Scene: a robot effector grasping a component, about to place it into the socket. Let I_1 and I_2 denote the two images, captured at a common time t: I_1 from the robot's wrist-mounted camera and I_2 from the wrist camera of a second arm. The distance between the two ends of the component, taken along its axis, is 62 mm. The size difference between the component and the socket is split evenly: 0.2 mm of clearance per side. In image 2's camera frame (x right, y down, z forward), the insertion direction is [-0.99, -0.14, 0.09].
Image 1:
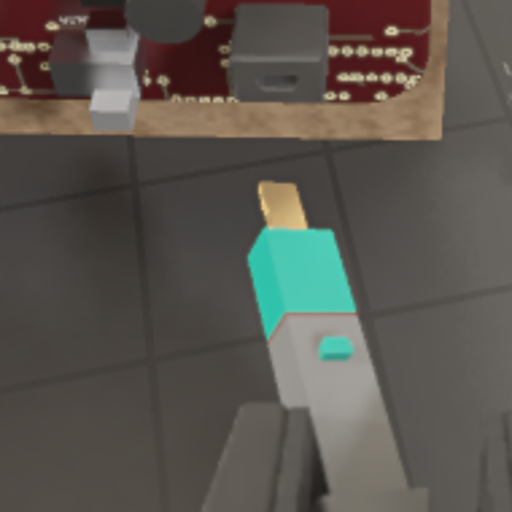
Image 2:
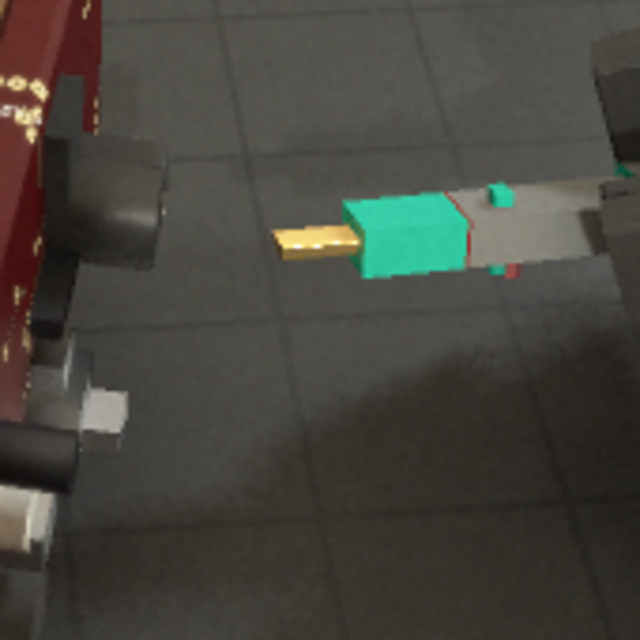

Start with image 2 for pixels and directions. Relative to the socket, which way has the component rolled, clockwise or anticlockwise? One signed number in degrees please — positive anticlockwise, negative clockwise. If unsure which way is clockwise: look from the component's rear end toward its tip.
-25
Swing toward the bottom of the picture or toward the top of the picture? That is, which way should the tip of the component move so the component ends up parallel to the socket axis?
Up
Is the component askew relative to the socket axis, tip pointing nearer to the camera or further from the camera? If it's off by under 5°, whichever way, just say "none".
Nearer
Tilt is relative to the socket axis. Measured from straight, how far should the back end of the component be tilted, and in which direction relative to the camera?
11°, toward the camera
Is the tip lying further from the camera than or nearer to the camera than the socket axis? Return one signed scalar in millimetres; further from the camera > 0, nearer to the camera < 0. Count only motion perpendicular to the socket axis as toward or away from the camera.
3
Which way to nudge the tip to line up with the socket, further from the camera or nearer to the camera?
Nearer
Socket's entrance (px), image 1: x=277, y=82
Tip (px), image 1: x=275, y=187
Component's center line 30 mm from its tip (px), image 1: x=351, y=474
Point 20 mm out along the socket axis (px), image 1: x=258, y=247
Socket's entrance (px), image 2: x=161, y=207
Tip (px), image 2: x=277, y=247
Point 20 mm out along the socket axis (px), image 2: x=391, y=237
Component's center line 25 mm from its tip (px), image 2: x=550, y=220
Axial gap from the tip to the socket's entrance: 11 mm
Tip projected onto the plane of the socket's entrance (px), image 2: x=160, y=231
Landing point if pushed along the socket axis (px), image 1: x=283, y=105
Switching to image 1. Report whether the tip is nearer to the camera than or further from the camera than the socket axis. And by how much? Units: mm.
Further, 4 mm
